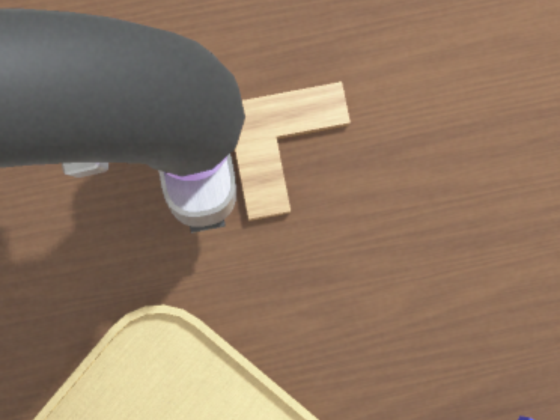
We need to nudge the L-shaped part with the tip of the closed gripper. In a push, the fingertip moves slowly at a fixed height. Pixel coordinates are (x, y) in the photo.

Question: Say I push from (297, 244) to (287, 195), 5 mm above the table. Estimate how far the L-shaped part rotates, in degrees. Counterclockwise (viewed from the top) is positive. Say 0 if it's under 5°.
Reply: 0
